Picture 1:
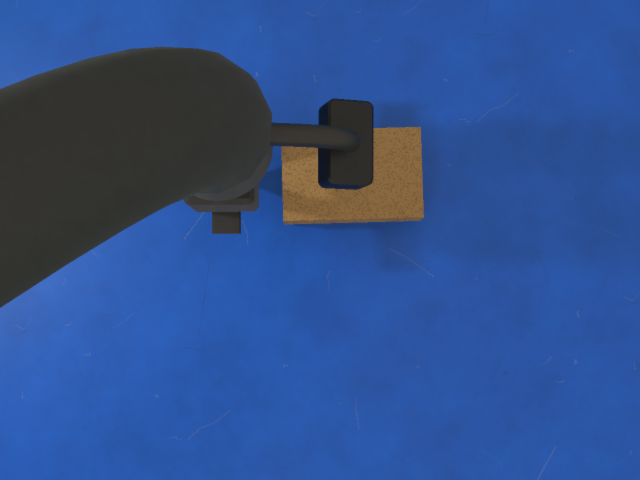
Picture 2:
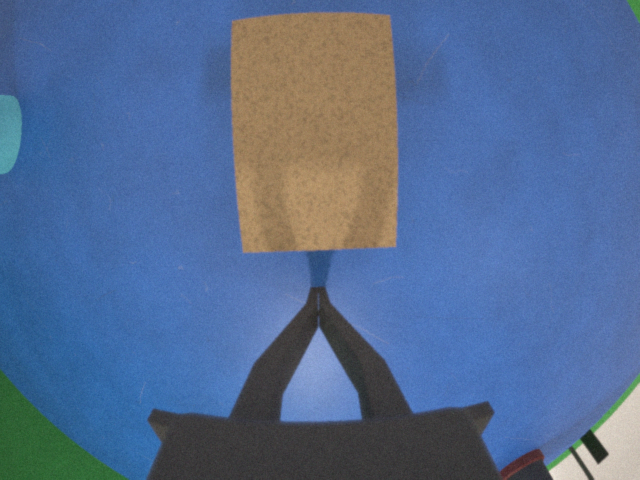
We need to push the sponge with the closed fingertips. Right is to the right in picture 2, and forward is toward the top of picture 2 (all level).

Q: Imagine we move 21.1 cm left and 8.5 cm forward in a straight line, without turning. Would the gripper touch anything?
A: No.
